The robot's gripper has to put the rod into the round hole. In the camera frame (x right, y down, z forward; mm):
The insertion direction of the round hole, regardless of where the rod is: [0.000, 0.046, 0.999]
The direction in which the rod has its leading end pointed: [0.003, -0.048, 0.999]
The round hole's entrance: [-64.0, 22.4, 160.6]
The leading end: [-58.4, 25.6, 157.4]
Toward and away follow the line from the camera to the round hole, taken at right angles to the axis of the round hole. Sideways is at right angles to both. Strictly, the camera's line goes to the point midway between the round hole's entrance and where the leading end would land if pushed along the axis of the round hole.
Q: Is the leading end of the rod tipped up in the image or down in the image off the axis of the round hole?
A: Up
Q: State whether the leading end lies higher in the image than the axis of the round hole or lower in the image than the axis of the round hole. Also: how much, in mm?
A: Lower, 5 mm
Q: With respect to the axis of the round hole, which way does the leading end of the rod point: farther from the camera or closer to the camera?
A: Closer
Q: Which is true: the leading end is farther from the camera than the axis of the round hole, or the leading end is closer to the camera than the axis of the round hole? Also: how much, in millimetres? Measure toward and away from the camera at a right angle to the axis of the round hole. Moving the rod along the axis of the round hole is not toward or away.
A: Closer, 5 mm
